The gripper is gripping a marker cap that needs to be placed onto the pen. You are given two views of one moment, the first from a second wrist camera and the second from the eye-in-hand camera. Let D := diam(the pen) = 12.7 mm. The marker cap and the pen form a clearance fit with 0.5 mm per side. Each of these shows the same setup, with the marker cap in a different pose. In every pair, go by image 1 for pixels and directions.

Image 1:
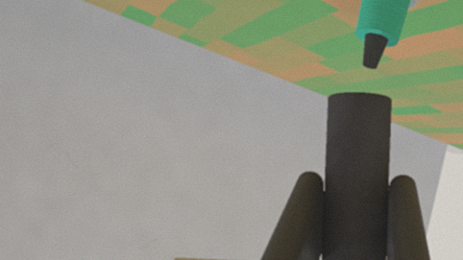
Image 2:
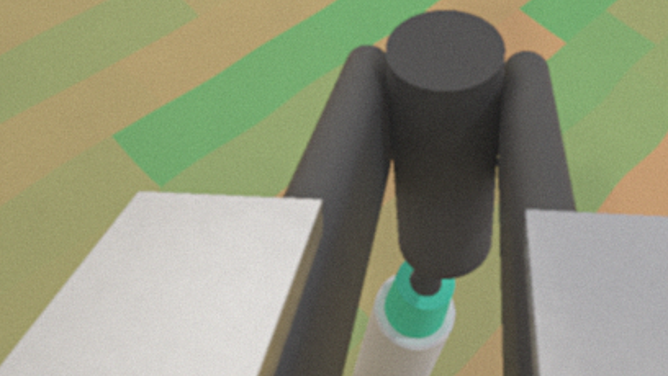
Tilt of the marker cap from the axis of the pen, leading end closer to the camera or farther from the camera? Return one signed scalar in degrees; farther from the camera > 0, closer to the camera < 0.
-2
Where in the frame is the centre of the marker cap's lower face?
(359, 98)

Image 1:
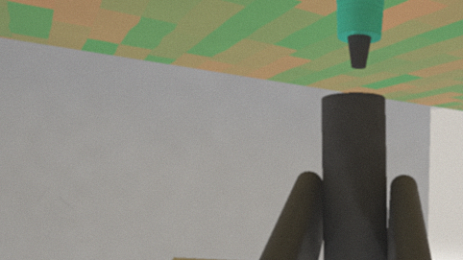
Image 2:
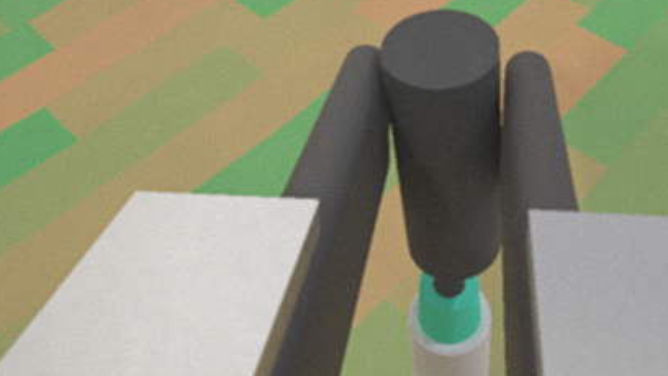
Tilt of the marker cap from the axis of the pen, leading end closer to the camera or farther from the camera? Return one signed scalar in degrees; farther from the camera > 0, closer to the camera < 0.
0
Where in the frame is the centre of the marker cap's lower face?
(353, 98)

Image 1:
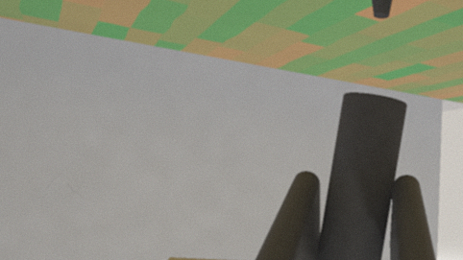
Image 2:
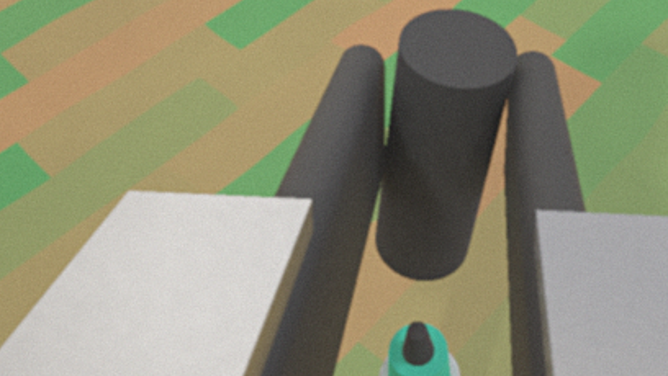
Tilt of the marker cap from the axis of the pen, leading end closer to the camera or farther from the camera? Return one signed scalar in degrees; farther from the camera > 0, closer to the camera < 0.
-2
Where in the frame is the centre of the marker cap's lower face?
(375, 99)

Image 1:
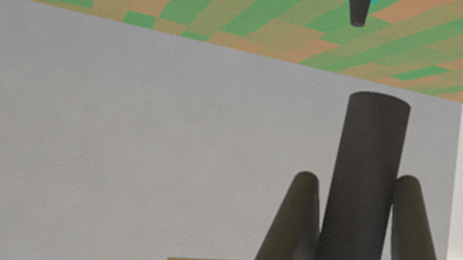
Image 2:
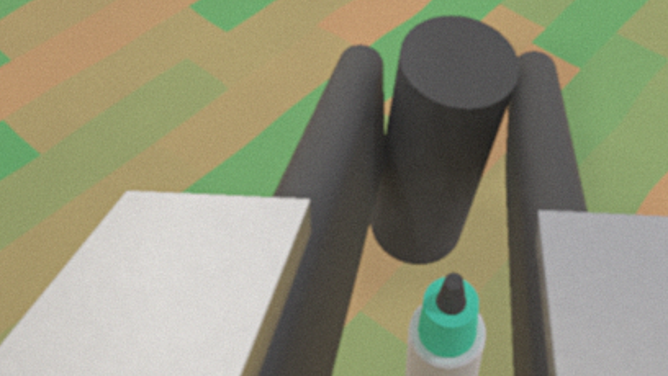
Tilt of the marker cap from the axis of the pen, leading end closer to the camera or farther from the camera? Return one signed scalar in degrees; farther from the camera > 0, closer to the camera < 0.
6
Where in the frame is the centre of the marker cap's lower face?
(380, 101)
